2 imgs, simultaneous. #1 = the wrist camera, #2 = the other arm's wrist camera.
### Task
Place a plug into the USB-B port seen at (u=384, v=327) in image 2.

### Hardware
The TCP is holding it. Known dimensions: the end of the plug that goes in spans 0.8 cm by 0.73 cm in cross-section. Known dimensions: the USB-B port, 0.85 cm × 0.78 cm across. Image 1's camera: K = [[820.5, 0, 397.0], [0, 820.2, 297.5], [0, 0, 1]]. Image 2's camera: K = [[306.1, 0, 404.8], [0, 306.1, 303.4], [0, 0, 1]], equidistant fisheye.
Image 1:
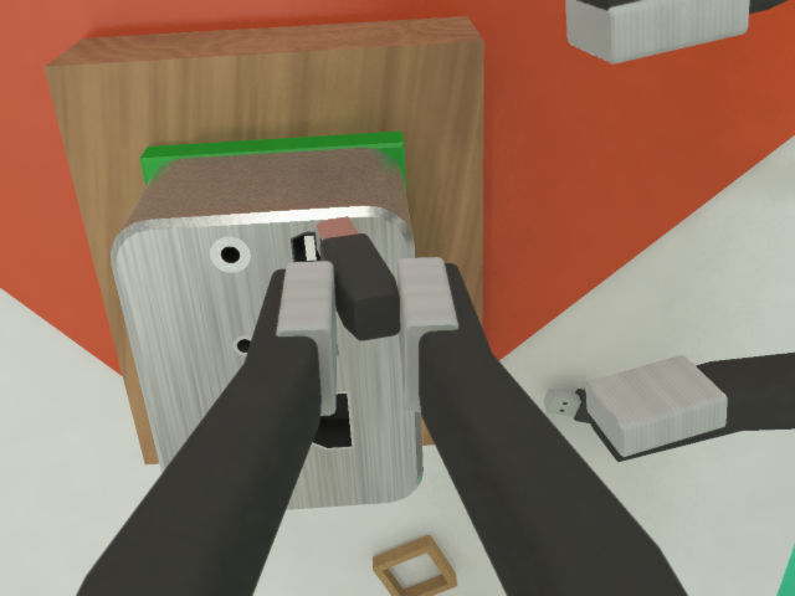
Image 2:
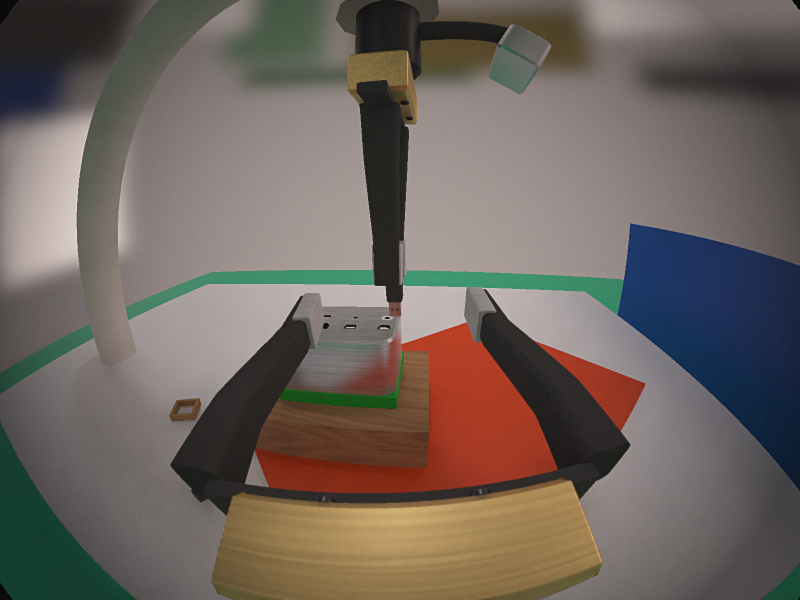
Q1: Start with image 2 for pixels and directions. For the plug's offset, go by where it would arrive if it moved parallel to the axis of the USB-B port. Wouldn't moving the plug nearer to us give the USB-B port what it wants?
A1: No
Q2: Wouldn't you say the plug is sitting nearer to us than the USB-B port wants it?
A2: Yes
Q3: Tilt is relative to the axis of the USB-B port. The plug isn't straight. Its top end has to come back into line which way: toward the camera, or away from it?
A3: away
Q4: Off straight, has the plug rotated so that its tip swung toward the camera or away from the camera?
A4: Away from the camera
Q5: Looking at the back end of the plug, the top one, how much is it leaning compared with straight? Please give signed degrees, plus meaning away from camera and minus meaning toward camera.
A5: -13°
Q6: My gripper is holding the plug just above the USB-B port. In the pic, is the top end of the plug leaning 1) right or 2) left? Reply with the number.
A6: 2
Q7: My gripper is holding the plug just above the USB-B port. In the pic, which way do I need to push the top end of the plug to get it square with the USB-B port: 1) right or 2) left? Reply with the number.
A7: 1
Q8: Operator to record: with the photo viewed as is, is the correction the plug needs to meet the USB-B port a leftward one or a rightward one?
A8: Leftward
